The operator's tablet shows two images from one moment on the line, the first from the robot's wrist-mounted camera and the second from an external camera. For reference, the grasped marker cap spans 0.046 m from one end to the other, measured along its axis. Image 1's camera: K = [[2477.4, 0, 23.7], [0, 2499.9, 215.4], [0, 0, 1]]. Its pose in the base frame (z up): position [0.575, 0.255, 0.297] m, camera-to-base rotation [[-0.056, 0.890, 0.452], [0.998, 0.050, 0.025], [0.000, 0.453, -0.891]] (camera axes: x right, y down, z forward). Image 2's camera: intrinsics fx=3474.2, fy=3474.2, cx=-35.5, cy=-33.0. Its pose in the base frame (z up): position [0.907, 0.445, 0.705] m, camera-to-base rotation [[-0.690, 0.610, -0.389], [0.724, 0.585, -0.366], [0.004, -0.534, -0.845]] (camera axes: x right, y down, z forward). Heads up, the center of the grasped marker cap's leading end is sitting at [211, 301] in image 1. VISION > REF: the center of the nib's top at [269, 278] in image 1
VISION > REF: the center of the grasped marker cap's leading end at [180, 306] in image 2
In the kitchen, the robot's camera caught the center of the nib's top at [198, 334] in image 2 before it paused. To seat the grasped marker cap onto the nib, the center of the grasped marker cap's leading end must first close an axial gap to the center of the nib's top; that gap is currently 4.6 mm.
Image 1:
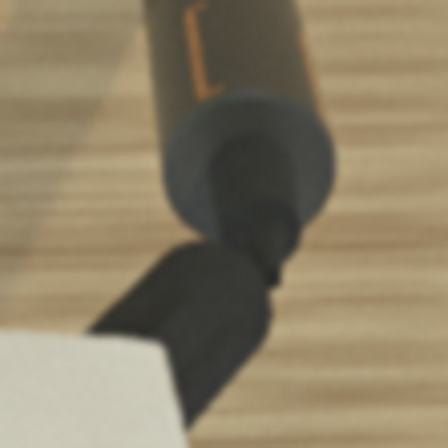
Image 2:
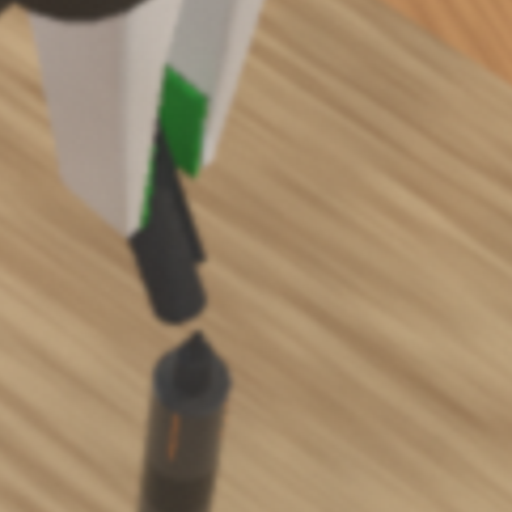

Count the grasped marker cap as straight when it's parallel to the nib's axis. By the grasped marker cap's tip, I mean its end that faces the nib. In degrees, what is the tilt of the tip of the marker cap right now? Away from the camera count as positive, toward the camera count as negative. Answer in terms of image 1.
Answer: +9°
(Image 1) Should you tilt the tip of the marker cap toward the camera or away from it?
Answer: toward
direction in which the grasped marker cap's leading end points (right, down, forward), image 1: [0.43, -0.35, 0.83]
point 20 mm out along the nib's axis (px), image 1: [293, 410]
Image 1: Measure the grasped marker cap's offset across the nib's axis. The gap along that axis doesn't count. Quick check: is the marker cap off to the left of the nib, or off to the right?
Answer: It's off to the left.
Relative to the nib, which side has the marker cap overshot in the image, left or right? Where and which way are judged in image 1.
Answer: Left
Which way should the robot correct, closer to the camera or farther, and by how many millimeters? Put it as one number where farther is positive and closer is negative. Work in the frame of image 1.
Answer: +1 mm
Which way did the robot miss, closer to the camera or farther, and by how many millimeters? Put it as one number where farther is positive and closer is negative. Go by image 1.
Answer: -1 mm
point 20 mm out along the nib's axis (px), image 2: [204, 285]
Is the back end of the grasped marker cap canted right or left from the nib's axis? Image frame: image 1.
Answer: left
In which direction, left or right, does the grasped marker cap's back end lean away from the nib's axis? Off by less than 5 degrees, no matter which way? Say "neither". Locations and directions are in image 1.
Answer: left
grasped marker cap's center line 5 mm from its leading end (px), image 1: [187, 326]
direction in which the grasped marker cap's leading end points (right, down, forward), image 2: [0.28, 0.76, 0.59]
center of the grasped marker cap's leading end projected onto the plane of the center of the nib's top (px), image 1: [207, 273]
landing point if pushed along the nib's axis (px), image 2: [178, 317]
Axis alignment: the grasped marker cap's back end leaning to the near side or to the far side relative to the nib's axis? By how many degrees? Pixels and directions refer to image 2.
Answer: 17 degrees to the far side
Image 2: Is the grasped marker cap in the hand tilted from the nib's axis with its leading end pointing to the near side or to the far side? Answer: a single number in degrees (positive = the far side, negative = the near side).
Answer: -17
